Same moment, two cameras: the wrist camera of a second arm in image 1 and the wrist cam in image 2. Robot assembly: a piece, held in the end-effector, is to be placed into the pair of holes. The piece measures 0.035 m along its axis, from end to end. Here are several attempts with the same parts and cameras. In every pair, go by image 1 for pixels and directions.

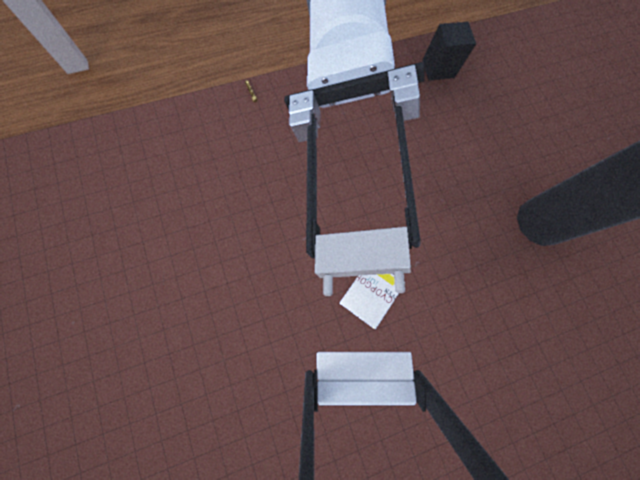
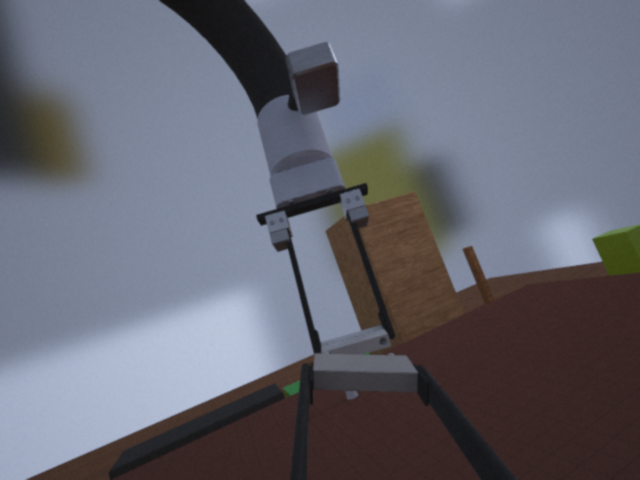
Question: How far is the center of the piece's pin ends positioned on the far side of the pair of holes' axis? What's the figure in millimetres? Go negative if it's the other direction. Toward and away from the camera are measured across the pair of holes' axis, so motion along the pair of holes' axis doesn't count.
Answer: -7

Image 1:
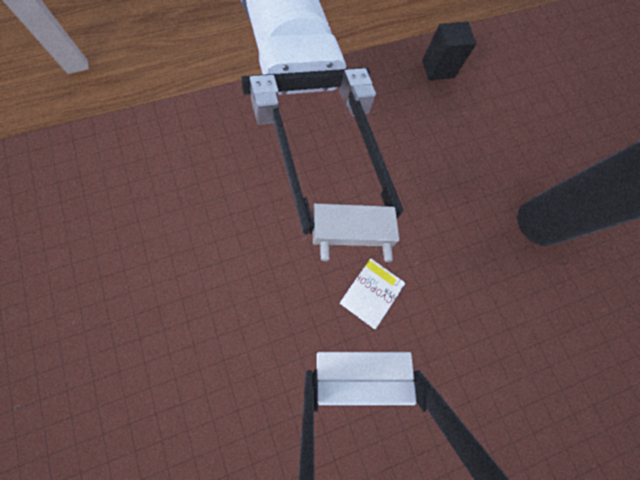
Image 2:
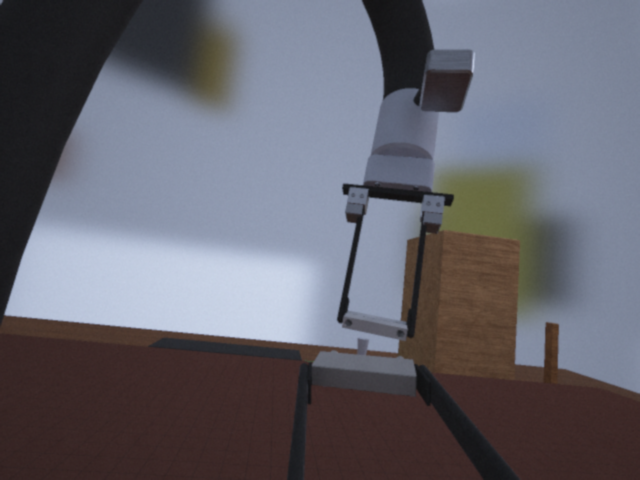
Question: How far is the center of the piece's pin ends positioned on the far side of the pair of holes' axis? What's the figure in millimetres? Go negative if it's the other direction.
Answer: 4

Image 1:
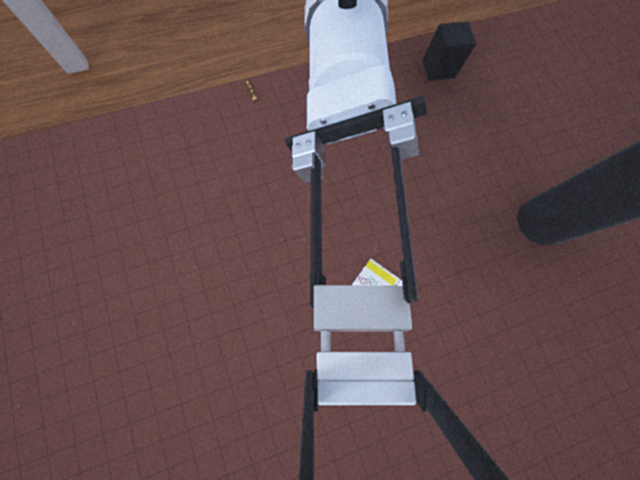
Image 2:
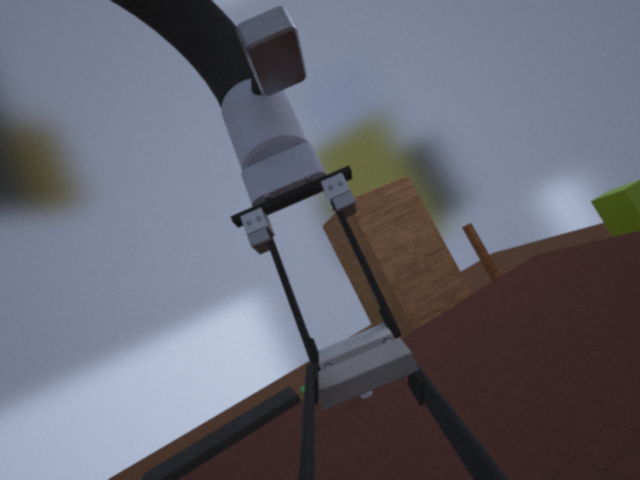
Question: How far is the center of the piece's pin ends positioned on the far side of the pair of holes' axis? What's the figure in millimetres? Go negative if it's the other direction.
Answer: 0

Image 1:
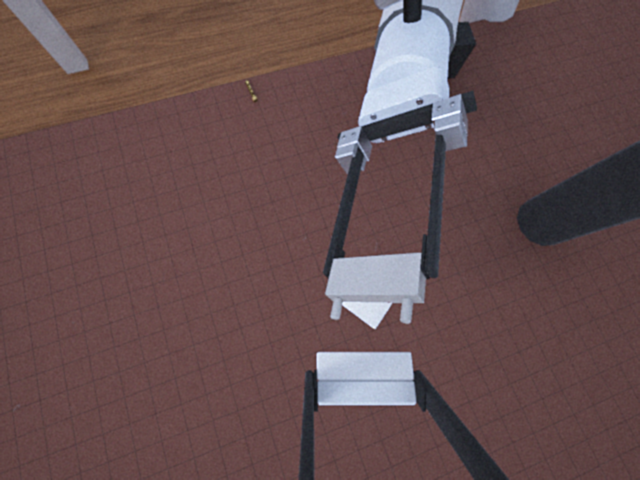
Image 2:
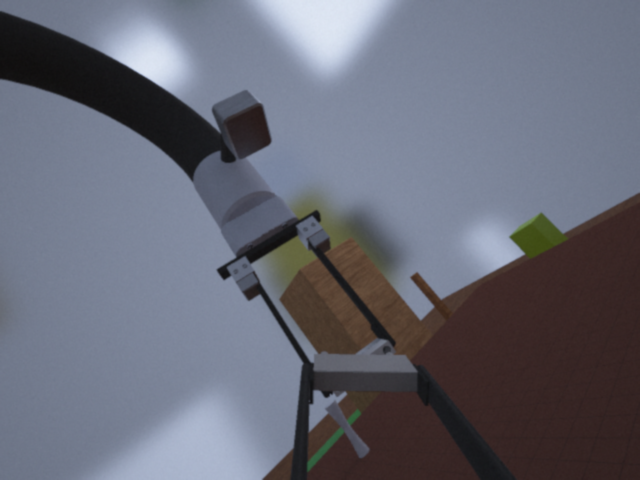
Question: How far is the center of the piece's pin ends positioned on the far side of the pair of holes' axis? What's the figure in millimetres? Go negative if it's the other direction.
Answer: -12
